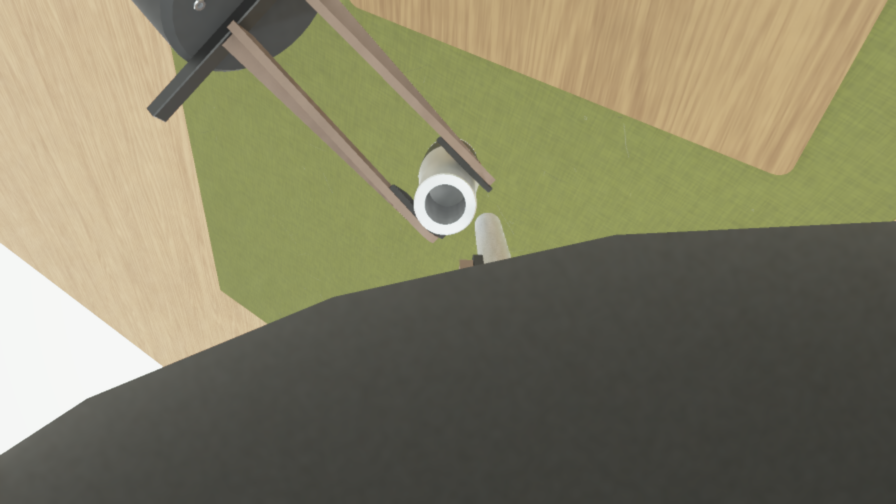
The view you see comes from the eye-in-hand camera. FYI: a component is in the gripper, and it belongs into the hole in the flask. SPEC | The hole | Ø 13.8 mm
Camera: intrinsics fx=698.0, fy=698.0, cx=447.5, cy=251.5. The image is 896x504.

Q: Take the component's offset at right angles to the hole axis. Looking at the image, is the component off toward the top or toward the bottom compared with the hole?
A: It's off toward the bottom of the image.

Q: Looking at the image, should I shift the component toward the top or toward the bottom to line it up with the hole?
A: Shift it toward the top of the image.

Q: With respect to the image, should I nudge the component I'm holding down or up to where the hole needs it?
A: up

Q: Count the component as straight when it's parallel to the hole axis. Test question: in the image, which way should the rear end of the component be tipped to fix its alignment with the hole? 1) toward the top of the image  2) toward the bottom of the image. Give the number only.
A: 2

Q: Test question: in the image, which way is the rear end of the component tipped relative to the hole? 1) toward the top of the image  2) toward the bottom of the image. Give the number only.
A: 1

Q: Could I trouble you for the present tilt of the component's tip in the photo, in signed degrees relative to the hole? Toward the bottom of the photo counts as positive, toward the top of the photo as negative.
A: +2°

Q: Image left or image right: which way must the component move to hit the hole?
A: Image left

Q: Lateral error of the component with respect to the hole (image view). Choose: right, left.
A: Right
